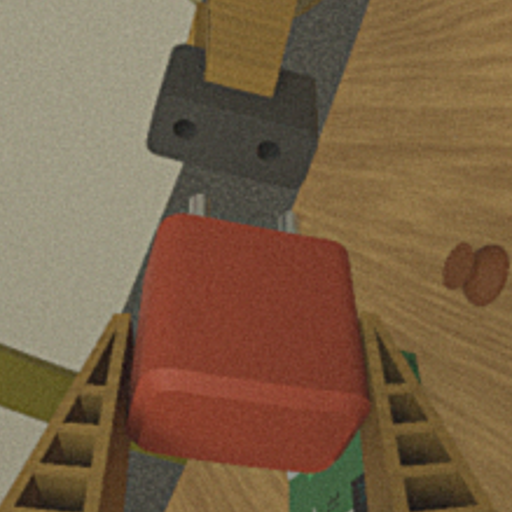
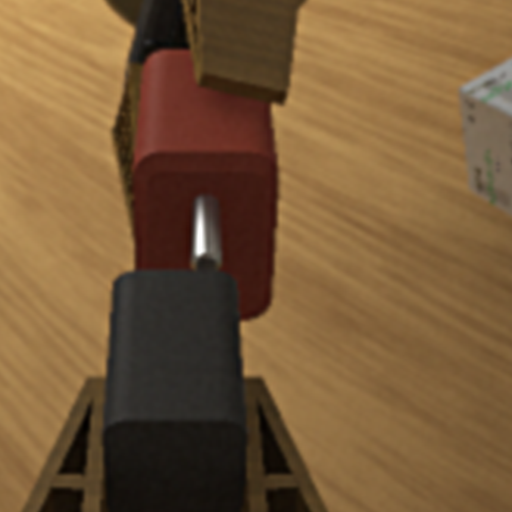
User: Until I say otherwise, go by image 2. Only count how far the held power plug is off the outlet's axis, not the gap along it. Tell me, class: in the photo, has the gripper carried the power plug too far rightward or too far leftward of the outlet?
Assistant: It has carried it too far rightward.

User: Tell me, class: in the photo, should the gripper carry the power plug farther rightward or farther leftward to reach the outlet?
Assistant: It should carry it farther leftward.

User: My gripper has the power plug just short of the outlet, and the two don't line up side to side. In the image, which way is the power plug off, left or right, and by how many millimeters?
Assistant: Right, 5.3 mm

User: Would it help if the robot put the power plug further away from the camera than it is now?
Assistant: No

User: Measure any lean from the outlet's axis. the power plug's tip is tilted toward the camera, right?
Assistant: yes
